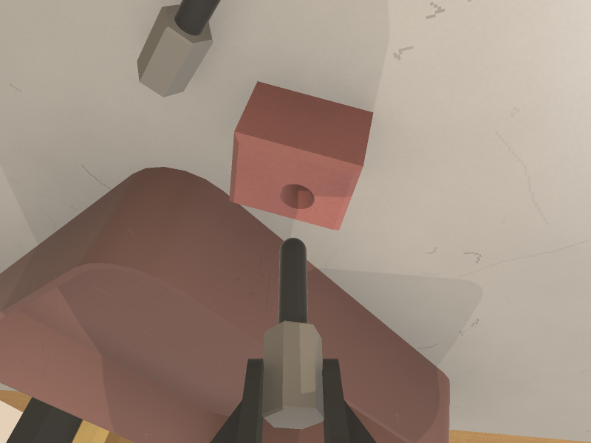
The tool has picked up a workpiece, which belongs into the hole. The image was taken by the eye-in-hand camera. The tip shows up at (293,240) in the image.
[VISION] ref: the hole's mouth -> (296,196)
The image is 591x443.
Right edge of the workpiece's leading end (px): (299,241)
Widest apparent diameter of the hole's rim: 36 px
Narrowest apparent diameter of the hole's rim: 24 px
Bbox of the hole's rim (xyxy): [279, 184, 314, 209]
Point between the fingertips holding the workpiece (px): (293,366)
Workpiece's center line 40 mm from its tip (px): (293,403)
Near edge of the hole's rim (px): (300,185)
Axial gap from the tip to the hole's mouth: 5 mm

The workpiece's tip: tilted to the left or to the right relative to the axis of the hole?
Left

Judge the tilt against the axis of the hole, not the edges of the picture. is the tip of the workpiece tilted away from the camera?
yes

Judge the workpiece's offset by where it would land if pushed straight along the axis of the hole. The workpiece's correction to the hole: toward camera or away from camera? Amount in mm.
Toward camera, 10 mm.

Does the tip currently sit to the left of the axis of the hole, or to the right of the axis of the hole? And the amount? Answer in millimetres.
Right, 2 mm

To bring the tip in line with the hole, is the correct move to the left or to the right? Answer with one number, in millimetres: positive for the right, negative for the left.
-2
